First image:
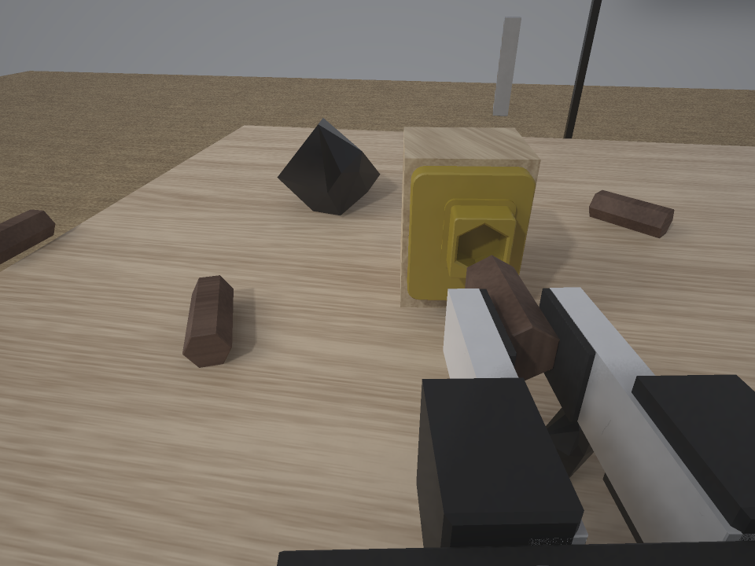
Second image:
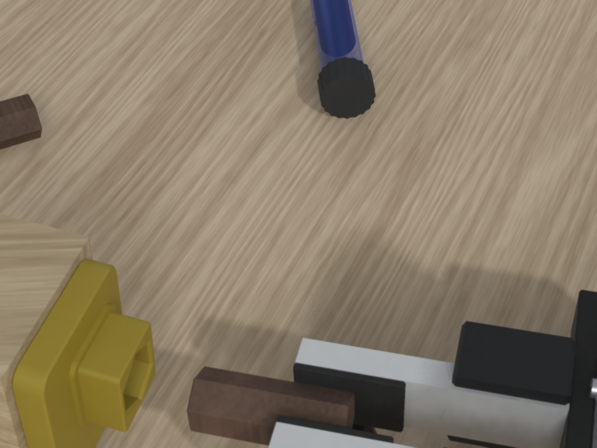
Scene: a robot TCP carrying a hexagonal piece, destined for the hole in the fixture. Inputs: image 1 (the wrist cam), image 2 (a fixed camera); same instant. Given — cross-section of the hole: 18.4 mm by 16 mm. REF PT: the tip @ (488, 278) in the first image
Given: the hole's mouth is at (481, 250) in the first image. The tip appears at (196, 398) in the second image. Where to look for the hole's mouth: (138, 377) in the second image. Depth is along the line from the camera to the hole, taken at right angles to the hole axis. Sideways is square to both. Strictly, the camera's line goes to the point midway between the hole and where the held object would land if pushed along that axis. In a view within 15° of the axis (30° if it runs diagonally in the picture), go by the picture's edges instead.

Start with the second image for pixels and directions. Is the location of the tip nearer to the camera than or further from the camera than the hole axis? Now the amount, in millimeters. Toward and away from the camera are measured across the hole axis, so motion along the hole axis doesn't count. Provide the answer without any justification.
1.4 mm further

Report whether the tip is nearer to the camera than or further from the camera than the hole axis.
Further

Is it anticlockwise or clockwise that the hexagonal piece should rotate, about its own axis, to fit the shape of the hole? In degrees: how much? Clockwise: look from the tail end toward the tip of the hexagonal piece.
0°

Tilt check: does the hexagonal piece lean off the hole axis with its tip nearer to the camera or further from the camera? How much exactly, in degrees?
2° further

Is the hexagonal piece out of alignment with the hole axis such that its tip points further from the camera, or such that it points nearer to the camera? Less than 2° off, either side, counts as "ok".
ok

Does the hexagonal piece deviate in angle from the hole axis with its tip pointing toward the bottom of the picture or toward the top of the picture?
Down

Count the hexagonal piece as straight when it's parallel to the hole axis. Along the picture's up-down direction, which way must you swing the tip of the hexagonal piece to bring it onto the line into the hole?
Upward
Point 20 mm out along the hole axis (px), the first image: (491, 281)
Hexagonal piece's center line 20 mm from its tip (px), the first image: (505, 312)
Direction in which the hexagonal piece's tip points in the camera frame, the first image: [-0.02, -0.47, 0.88]
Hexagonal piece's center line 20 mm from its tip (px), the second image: (272, 412)
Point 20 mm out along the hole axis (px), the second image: (212, 398)
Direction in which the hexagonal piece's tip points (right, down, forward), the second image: [-0.97, -0.14, 0.20]
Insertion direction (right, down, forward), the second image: [-0.95, -0.24, 0.19]
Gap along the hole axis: 15.8 mm
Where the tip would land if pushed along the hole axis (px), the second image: (139, 381)
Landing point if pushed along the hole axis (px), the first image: (481, 254)
